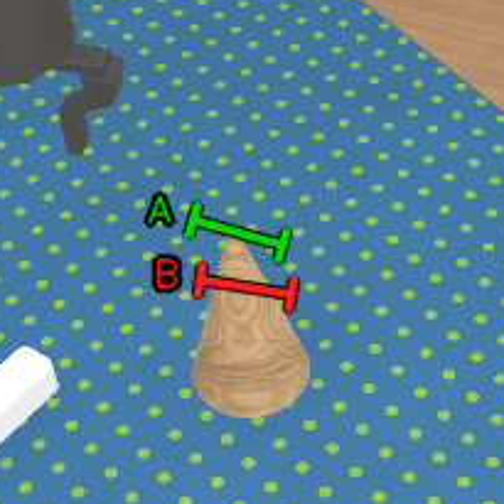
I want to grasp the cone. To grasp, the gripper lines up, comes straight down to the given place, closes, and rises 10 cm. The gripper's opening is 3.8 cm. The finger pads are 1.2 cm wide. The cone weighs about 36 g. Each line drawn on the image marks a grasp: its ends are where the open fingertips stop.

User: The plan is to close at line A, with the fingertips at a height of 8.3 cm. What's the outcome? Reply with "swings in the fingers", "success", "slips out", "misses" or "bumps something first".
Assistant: success
